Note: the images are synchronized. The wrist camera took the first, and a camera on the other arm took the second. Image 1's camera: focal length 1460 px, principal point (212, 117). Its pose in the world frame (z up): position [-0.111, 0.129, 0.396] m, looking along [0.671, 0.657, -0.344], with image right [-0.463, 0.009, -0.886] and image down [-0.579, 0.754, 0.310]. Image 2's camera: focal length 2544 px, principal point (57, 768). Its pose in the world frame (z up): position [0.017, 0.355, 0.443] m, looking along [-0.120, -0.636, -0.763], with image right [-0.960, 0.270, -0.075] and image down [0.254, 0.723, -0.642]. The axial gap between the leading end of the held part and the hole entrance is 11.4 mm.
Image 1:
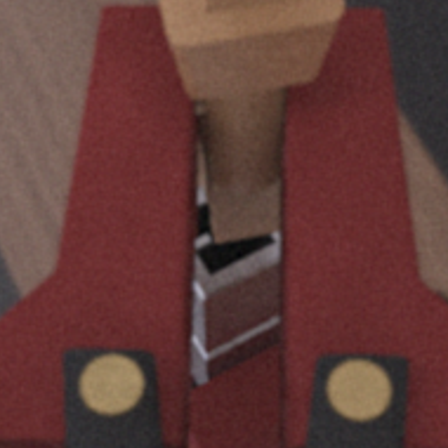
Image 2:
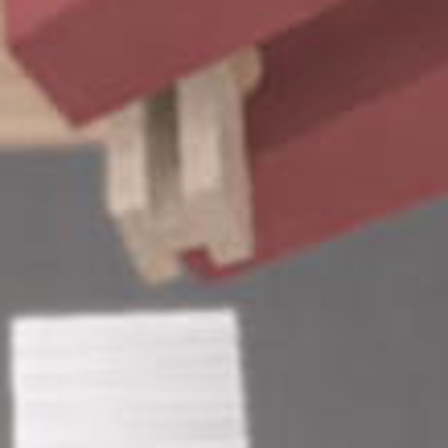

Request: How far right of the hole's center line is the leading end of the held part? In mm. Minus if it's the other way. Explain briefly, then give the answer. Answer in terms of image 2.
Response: Tip at (182, 235), hole at (123, 383)
Gap along the axis ≈ 11.4 mm
Pushed straight in, it lands at (194, 378)
Its miss has a component of 70.9 px right
Scale that way ≈ 17.06 px/mm
Offset = 70.9 / 17.06 = 4.2 mm
=> +4.2
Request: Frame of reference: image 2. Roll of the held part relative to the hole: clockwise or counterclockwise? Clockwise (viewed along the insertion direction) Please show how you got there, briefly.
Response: Across its tip, its midline runs from (128, 250) to (237, 221)
Matched to the hole, that would run from (125, 237) to (239, 234)
So it's rolled about 19° clockwise
=> Clockwise
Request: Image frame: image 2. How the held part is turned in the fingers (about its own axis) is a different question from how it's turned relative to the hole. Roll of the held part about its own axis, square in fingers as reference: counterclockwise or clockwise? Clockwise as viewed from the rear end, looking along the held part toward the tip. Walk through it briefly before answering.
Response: Across its tip, its midline runs from (128, 250) to (237, 221)
Square in the fingers, that would run from (133, 257) to (232, 213)
So it's rolled about 12° counterclockwise
=> Counterclockwise
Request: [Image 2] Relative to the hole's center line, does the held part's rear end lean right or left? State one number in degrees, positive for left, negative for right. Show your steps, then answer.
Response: Tip at (182, 235)
10 mm back along its center line: (175, 117)
If it were straight, that would be at (173, 119)
The difference has a component of 2.3 px right
At about 15.87 px/mm, that's 2.3 / 15.87 = 0.1 mm
Its rear end leans asin(0.1 / 10) = 1° that way, so its tip points left
=> -1
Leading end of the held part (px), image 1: (242, 208)
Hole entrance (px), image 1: (224, 229)
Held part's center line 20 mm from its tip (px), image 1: (240, 106)
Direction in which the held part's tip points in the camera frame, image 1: [0.03, 0.52, 0.85]
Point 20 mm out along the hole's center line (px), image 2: (108, 140)
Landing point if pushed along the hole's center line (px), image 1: (242, 259)
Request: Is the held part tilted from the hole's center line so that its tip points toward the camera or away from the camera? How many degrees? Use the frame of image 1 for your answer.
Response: Away, 1°
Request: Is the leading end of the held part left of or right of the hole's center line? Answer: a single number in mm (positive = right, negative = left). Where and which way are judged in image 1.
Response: +1.9
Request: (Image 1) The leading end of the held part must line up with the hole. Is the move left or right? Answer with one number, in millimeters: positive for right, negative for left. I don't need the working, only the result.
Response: -1.9
